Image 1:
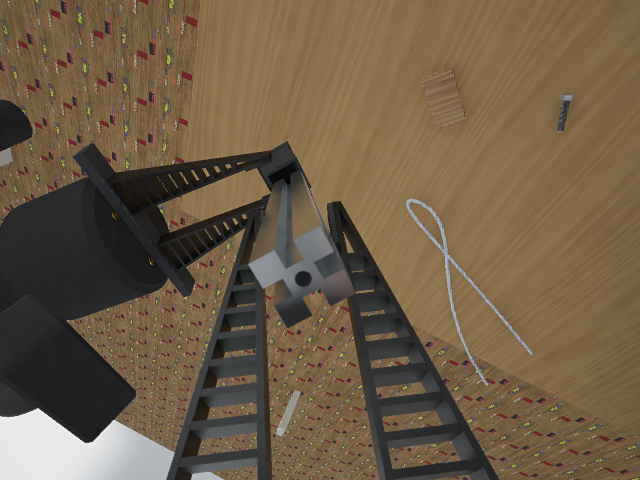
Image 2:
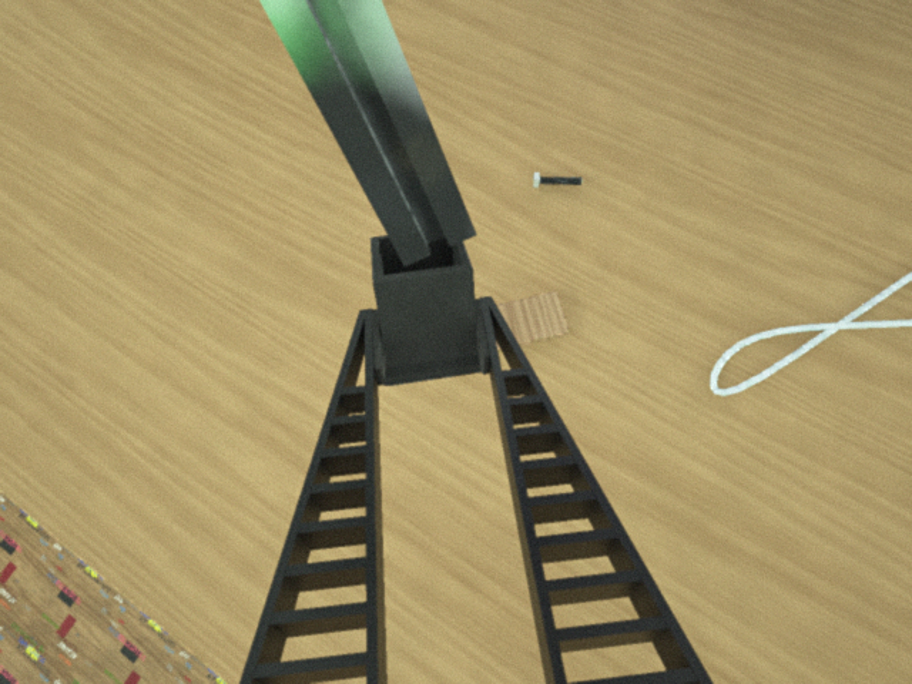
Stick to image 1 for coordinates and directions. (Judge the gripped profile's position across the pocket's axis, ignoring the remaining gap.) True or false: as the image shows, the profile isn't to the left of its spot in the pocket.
True
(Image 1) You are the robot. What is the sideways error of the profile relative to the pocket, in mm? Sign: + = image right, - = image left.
+2.1 mm
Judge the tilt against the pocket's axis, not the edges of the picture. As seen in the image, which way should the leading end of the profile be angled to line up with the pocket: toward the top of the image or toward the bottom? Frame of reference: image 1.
top
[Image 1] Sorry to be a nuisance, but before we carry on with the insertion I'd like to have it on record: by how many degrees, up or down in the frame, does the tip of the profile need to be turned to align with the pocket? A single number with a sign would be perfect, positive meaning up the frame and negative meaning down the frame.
+13.5°
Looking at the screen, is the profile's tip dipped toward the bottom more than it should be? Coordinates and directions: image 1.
Yes
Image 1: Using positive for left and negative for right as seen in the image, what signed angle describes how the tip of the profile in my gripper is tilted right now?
-12.0°
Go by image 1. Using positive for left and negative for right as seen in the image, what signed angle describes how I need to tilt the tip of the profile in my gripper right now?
12.0°
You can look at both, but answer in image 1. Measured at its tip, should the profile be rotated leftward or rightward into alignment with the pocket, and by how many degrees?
Leftward, 12.0°
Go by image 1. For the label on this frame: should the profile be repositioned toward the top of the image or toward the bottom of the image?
Top
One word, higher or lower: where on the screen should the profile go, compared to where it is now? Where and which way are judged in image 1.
higher
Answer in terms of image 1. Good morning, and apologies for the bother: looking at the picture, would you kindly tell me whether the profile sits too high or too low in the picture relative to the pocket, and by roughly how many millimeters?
Too low, by 3.1 mm
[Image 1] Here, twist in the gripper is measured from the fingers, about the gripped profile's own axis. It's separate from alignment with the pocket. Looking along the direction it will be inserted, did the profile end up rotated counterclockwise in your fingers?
Yes
